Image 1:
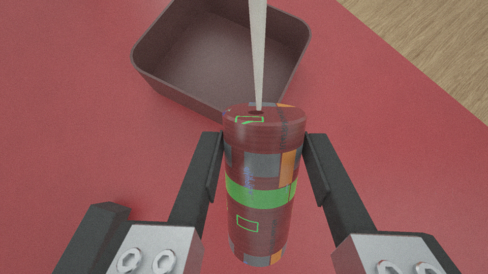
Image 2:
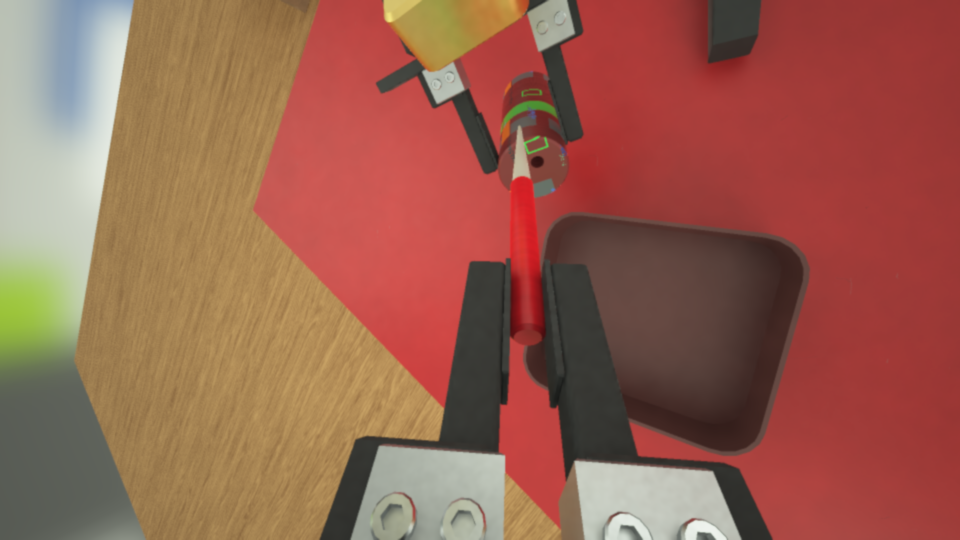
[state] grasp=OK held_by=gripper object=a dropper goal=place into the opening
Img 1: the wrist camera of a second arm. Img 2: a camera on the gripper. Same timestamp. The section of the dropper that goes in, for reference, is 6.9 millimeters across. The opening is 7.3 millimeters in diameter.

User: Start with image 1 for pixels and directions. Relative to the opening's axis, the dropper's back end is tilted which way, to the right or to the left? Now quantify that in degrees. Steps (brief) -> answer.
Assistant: Leading end at (258, 109)
20 mm back along its center line: (257, 27)
If it were straight, that would be at (262, 28)
The difference has a component of 4.3 px to the left
At about 4.25 px/mm, that's 4.3 / 4.25 = 1.0 mm
Its back end leans asin(1.0 / 20) = 3° that way, so its leading end points to the right
Answer: left, 3 degrees
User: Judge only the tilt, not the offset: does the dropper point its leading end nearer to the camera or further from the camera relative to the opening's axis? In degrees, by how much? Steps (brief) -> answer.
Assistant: If it were straight, the dropper would be seen about 76° from end-on
It's seen about 70° from end-on
Its back end leans 76 - 70 = 6° nearer to the camera, so its leading end points further from the camera
Answer: further, 6 degrees
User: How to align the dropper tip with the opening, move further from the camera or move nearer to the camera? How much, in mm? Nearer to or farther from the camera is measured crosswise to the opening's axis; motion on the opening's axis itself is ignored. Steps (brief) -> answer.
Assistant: Image 1: leading end at (258, 109), opening at (255, 112)
Image 2: leading end at (519, 127), opening at (537, 162)
Let g be the gap along the axis, d the offset away from image 1's camera, and s the offset to the right in image 1
s ≈ 1.0 mm
In image 1 it looks 0.8 mm out along the axis: 0.97 g + 0.26 d = 0.8
In image 2 it looks -16.6 mm out along the axis: 0.54 g + 0.82 d + 0.2 s = -16.6
Solving: g = 7.7 mm, d = -25.5 mm
Answer: further, 25.5 mm
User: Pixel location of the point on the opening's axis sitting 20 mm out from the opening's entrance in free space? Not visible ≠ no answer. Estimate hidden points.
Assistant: (257, 63)
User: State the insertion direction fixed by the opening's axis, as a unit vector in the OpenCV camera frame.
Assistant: [-0.01, 0.92, 0.39]
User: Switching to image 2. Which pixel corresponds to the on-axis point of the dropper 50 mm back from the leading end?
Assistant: (521, 180)
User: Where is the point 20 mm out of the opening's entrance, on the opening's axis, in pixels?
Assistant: (538, 184)
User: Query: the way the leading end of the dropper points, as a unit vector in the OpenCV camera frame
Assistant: [0.07, -0.70, 0.71]
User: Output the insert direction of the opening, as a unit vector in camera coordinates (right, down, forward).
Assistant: [0.08, -0.77, 0.63]
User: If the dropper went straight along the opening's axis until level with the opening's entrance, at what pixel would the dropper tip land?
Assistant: (519, 119)
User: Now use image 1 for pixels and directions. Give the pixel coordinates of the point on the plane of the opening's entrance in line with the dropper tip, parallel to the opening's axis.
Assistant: (257, 134)
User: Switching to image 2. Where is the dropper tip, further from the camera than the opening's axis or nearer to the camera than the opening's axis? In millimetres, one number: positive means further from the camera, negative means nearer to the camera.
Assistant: -24.4
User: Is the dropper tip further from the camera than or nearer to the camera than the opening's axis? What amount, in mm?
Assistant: nearer, 24.4 mm
